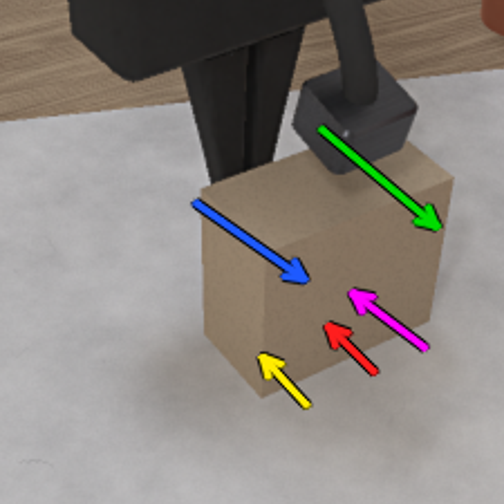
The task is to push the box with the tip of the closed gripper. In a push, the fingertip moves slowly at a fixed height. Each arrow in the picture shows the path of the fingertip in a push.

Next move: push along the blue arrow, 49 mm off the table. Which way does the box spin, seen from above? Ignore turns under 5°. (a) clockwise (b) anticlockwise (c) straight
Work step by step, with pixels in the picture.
The push goes from [196, 203] to [304, 279].
In the picture, it goes mostly right.
The center of mass is at [322, 259]. Projected to the push's height, it's at [323, 246].
The push's line passes below the center of mass.
Pushing right, below the center of mass, turns it counterclockwise.
Answer: b
